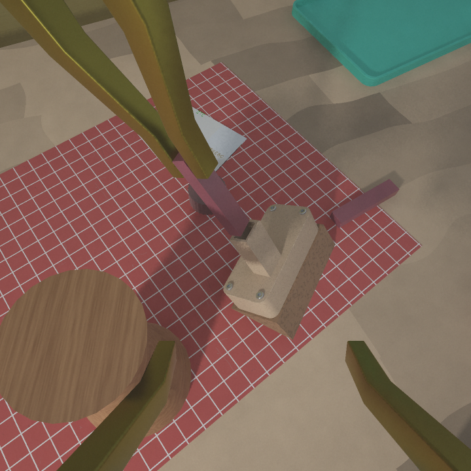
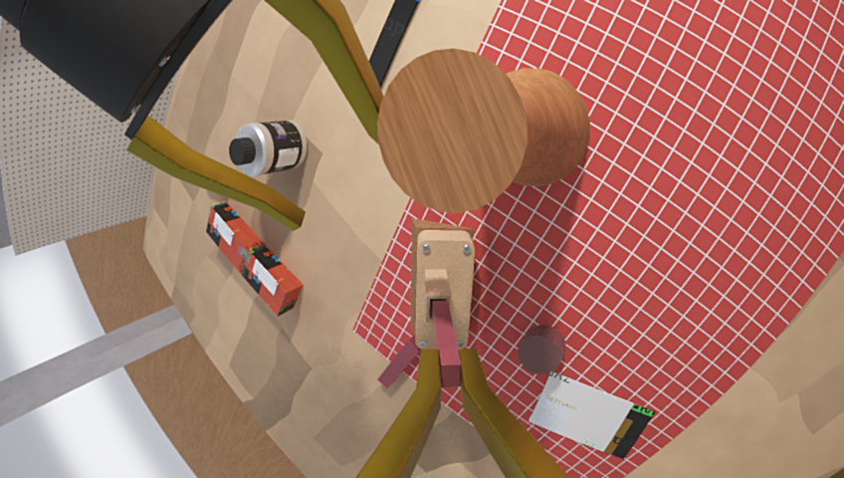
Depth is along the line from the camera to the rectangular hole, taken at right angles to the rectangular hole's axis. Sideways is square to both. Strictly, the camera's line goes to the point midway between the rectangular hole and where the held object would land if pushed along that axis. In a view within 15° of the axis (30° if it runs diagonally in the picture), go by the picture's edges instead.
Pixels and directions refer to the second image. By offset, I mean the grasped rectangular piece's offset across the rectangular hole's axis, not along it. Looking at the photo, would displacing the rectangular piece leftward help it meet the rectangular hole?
Yes
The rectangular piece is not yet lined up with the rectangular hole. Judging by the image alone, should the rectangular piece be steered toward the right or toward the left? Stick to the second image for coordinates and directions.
Toward the left
